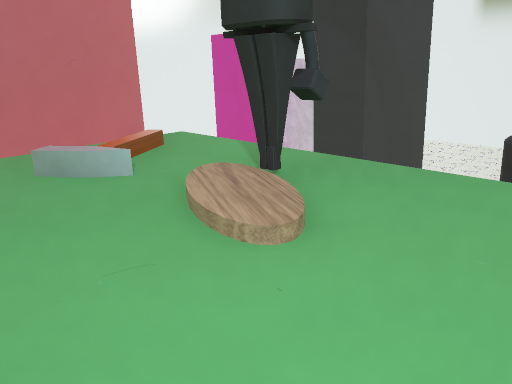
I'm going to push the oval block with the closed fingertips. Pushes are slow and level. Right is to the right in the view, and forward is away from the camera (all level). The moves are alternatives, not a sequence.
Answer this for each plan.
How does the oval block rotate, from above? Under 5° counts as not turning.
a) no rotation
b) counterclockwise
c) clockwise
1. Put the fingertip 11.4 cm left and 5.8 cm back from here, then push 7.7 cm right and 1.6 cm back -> a
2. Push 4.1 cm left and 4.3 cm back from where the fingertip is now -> b
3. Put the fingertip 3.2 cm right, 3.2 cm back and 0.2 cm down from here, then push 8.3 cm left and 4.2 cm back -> b
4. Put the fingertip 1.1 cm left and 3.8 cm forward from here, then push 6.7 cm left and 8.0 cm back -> b
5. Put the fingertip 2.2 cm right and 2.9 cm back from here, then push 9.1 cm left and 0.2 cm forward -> b
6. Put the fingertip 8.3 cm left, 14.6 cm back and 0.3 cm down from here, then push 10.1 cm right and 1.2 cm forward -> b
